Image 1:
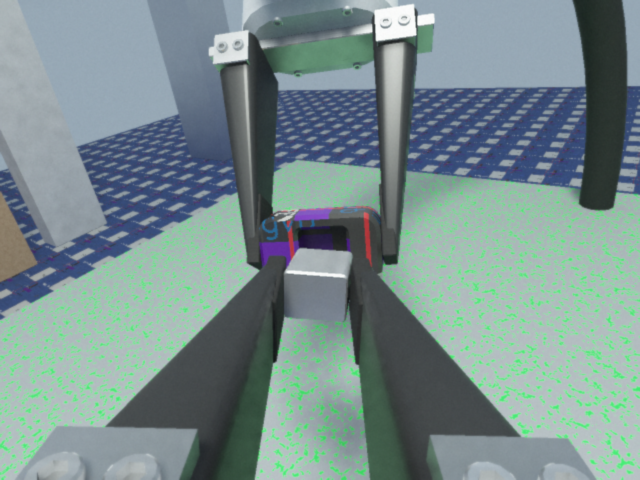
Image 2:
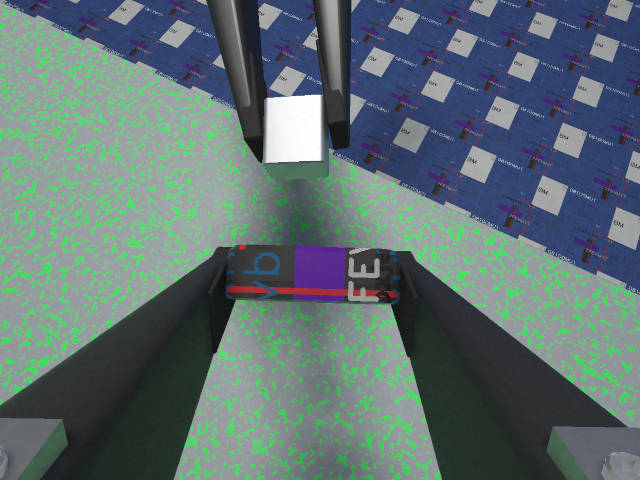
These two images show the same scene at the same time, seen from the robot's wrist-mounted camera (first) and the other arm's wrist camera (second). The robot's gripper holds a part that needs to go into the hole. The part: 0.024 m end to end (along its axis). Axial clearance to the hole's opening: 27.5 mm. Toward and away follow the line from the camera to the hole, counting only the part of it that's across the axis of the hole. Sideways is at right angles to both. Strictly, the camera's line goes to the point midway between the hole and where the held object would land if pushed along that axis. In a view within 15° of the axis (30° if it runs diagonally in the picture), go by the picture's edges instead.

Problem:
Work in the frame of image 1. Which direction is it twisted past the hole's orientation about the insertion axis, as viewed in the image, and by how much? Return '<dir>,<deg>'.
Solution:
clockwise,7
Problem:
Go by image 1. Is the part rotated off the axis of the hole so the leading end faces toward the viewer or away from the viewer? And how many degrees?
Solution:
0°
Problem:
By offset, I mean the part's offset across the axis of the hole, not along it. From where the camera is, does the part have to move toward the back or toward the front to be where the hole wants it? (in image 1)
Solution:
back
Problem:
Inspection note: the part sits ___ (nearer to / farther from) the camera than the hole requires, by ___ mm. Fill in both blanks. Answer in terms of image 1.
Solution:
Nearer to, 3 mm
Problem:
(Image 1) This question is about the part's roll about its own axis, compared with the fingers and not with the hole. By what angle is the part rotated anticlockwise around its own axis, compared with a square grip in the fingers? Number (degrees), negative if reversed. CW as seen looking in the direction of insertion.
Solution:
0
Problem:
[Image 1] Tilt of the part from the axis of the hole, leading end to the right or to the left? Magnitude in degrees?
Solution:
left, 3°
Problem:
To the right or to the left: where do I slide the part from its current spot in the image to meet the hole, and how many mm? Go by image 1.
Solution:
To the left, 5 mm
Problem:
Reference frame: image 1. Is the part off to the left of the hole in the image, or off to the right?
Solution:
It's off to the right.
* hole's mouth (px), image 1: [322, 248]
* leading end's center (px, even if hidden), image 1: [324, 270]
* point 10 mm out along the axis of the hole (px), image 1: [318, 255]
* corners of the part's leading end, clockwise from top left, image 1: [298, 249], [351, 252], [349, 292], [297, 287]
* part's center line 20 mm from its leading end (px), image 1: [316, 292]
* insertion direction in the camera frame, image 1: [0.17, -0.26, 0.95]
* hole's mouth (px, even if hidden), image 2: [309, 252]
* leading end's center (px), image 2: [297, 171]
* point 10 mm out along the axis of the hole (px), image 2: [310, 222]
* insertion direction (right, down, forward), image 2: [-0.03, 0.99, -0.17]
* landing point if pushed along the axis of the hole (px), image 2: [293, 251]
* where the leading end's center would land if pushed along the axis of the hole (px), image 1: [334, 249]
